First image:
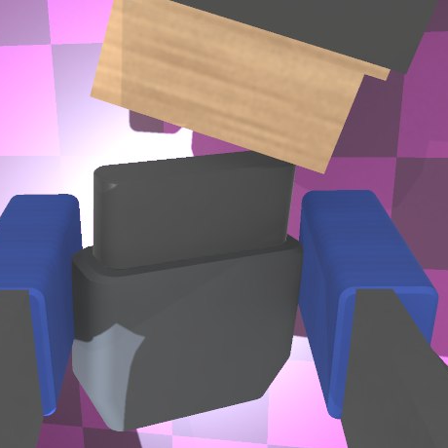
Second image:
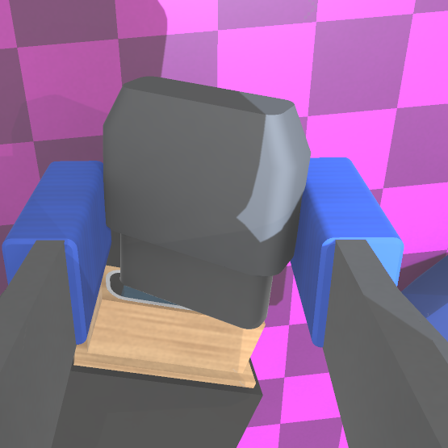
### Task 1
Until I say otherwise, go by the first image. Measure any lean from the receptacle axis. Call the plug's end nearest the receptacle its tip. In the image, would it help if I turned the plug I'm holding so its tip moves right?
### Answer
Yes
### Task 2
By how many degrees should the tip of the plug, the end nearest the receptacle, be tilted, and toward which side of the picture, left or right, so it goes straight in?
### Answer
13° to the right
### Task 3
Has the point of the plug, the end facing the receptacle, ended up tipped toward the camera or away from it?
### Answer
Toward the camera
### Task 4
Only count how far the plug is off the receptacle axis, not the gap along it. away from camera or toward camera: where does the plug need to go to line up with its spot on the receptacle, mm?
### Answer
away from camera, 5.1 mm
